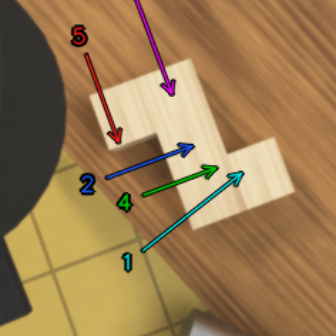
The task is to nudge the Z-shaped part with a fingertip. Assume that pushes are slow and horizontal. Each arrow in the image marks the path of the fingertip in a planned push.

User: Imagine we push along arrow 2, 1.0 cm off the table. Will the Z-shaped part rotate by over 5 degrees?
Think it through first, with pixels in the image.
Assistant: The push goes from [106, 177] to [191, 146].
In the image, it goes mostly right.
The center of mass is at [191, 144].
The push's line passes through the center of mass.
Pushing right, through the center of mass, slides it with almost no turn.
Answer: No
